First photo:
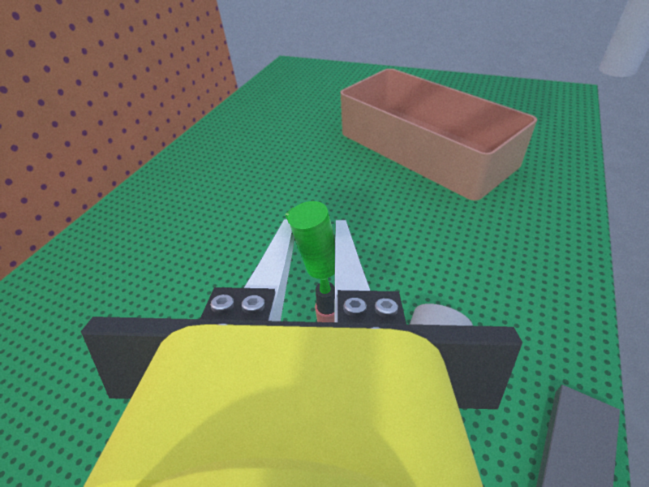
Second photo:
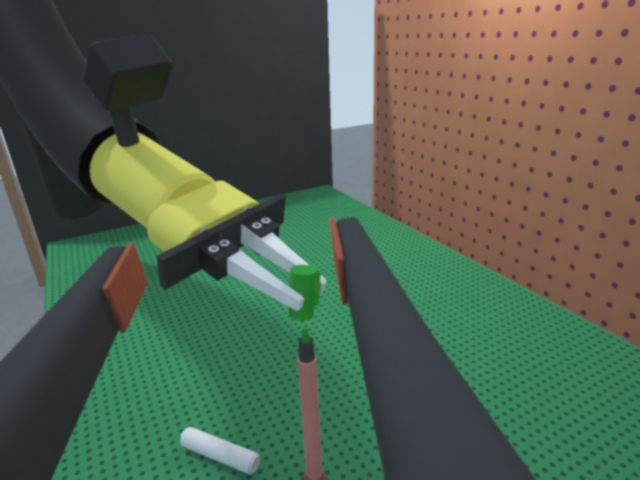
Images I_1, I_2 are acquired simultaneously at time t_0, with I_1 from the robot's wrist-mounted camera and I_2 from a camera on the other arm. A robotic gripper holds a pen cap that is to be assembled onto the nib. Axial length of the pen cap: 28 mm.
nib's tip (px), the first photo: (323, 277)
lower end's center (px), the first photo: (323, 265)
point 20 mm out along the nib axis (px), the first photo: (319, 245)
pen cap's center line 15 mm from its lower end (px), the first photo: (315, 240)
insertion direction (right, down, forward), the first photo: [0.08, 0.69, 0.72]
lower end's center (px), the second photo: (301, 314)
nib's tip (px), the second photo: (305, 328)
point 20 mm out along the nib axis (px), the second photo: (303, 299)
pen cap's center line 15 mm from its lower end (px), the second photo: (302, 291)
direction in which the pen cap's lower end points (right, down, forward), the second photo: [-0.05, 0.94, 0.33]
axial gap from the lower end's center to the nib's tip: 9.8 mm
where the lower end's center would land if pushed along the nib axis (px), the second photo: (302, 328)
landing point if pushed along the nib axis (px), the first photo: (325, 279)

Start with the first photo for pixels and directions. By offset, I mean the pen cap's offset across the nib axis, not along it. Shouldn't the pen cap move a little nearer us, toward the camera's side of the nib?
No

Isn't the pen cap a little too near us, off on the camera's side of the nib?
Yes

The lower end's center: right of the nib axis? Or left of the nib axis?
right

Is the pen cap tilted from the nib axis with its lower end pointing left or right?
right

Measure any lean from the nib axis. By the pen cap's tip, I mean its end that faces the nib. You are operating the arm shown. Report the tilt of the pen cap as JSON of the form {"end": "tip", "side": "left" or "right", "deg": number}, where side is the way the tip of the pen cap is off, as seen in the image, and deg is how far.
{"end": "tip", "side": "right", "deg": 8}
